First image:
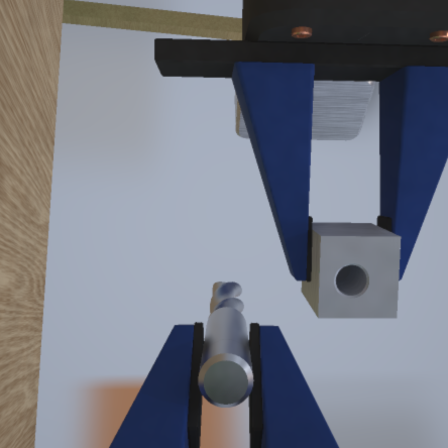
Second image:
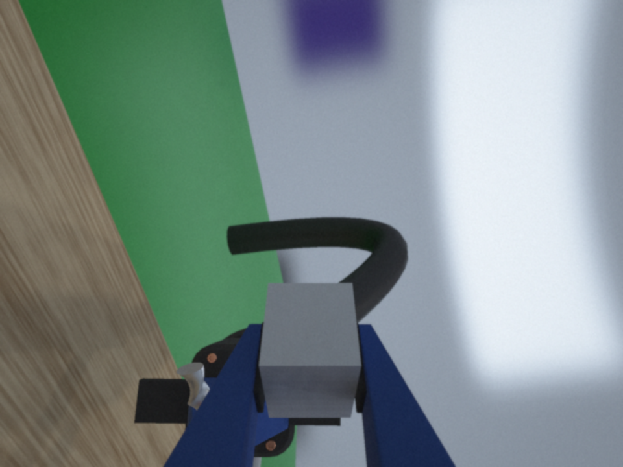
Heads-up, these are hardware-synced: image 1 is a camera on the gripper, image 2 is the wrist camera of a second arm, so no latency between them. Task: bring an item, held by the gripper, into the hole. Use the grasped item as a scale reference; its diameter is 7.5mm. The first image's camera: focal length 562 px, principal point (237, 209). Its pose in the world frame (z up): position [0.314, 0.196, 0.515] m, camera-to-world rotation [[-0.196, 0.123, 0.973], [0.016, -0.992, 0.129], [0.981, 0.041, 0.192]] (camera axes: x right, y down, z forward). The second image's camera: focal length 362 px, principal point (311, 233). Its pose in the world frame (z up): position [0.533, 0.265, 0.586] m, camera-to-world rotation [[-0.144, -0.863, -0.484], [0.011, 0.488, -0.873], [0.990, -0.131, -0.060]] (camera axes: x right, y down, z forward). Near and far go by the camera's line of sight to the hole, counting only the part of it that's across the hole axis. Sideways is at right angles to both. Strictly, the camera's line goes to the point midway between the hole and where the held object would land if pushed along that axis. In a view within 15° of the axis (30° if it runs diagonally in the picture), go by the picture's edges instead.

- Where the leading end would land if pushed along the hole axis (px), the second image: (189, 366)
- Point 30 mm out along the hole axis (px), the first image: (388, 315)
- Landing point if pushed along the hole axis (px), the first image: (227, 288)
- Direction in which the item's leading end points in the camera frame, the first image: [-0.01, -0.04, 1.00]
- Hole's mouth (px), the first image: (351, 280)
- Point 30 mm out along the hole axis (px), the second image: (304, 416)
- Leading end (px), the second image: (190, 368)
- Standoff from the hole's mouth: 1 mm
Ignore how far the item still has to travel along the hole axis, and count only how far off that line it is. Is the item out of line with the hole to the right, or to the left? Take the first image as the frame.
left
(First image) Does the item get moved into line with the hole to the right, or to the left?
right
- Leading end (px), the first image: (227, 289)
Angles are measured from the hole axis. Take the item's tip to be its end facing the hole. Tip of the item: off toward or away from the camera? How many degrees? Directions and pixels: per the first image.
Away, 4°
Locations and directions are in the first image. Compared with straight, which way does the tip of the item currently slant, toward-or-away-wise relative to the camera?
Away from the camera
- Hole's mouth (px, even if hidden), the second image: (303, 373)
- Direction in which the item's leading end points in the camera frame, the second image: [0.04, -0.78, -0.63]
